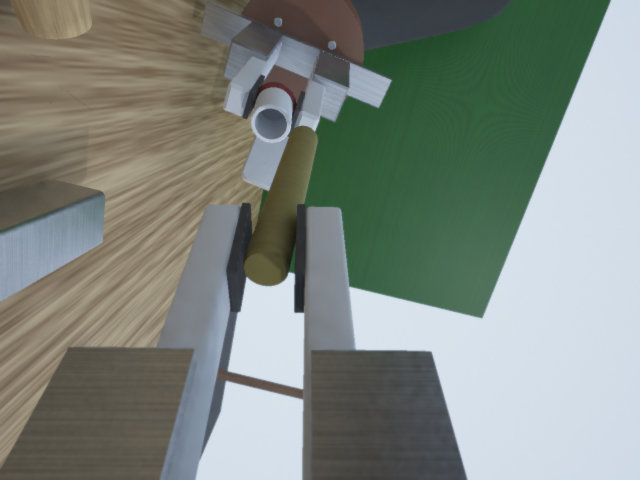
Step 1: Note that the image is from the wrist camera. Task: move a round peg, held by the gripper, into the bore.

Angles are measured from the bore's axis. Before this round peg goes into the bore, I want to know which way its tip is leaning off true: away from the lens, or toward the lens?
Away from the lens
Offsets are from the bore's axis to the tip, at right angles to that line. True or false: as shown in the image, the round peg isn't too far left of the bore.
True
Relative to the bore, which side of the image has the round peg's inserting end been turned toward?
Right
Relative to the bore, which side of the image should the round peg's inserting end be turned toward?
Left
